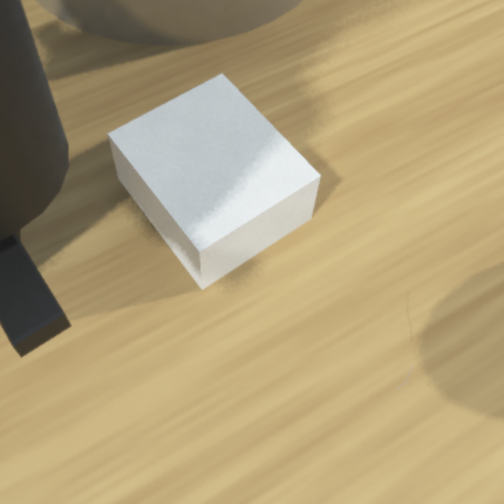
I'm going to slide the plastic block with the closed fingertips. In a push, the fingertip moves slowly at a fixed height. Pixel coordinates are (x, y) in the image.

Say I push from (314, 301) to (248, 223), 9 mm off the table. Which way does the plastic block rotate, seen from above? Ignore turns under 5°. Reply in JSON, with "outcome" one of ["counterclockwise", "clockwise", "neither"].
{"outcome": "neither"}
